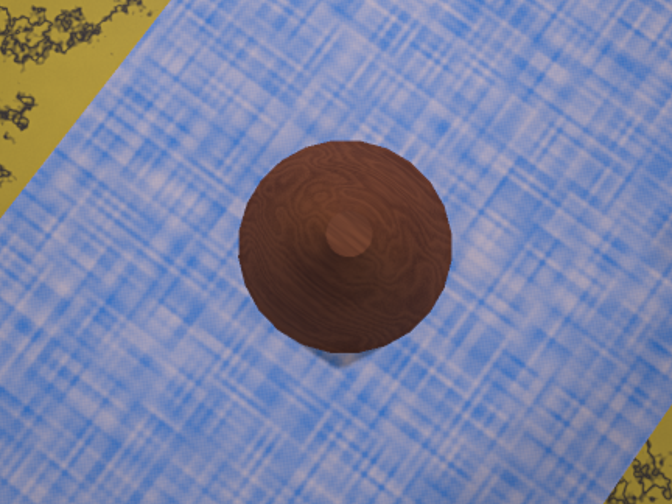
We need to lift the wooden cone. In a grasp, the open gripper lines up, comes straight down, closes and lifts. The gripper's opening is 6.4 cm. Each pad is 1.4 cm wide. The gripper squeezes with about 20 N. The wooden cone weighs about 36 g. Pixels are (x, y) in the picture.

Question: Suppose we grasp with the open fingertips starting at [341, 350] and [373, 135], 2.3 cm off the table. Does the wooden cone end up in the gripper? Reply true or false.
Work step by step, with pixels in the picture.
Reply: Way in: clear.
The fingers overlap it by 1.4 cm from their tips.
They meet a corner or a slope.
That's too steep for friction to hold.
Answer: false
